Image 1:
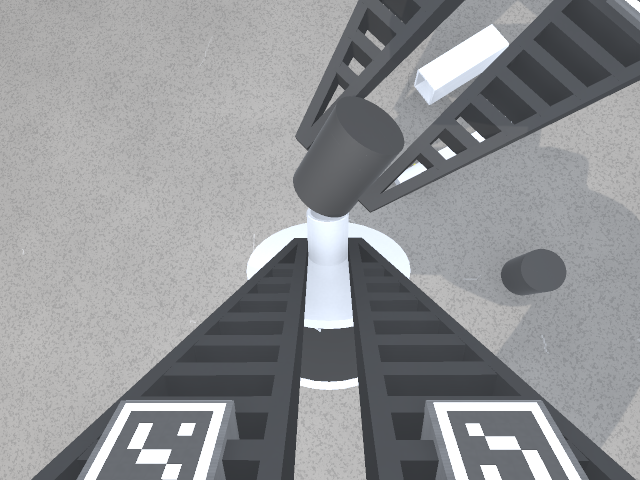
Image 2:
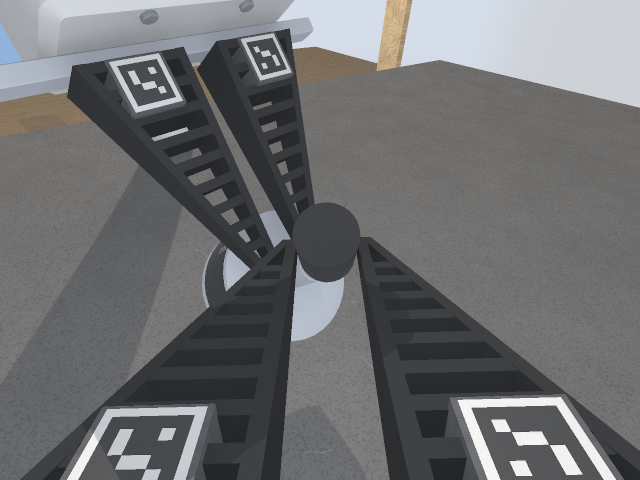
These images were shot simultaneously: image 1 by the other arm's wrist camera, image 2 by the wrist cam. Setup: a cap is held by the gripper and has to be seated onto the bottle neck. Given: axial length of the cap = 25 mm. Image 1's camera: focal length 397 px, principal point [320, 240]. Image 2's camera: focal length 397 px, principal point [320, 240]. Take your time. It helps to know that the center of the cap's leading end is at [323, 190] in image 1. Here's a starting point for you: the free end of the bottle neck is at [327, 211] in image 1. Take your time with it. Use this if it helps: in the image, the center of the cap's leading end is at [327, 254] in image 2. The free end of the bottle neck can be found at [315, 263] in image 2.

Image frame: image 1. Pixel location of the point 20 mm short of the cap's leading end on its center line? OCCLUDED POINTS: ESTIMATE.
[360, 139]
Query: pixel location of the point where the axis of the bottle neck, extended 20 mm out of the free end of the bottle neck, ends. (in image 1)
[327, 144]
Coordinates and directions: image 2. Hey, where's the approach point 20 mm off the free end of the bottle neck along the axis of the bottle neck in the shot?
[349, 251]
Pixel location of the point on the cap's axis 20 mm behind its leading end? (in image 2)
[326, 238]
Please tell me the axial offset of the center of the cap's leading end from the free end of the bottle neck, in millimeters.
7.3 mm
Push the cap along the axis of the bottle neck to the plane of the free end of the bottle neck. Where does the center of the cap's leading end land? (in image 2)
[315, 259]
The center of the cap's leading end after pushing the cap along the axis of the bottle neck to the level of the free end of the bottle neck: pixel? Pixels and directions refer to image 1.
[323, 213]
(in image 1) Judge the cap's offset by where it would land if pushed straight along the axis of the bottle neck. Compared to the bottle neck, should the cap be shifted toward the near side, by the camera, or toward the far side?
Toward the far side, 1.2 mm.
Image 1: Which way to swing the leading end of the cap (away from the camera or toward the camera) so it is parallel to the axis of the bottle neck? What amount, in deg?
toward, 20 degrees
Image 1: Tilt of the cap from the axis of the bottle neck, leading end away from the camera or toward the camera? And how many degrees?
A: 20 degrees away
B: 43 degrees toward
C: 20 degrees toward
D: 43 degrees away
A
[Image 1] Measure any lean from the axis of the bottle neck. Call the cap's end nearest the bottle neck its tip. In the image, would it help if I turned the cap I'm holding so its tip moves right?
Yes
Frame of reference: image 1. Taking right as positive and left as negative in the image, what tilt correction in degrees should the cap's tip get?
27°
